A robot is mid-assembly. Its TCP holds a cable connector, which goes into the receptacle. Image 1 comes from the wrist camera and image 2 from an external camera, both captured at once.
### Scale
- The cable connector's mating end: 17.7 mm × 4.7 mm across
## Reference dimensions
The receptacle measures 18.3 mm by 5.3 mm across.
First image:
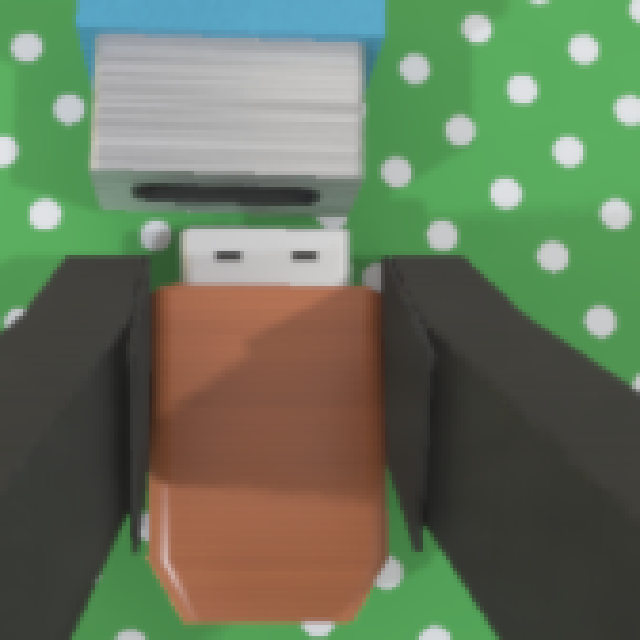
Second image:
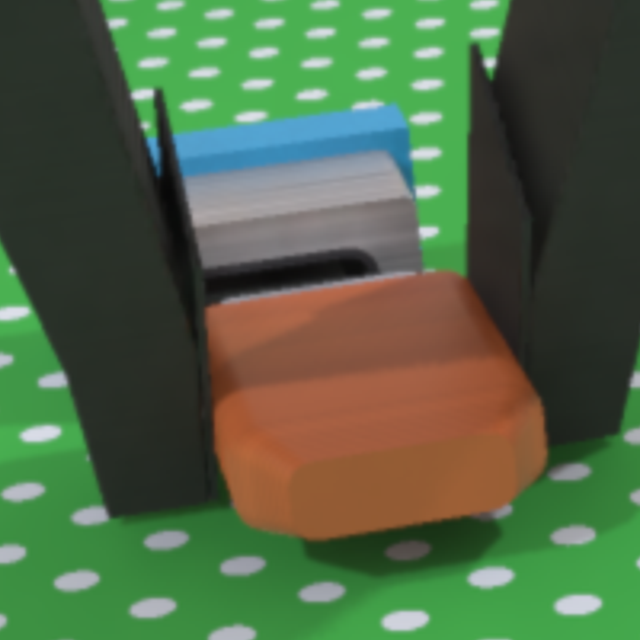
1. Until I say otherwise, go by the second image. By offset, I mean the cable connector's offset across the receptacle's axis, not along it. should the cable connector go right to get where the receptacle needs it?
no
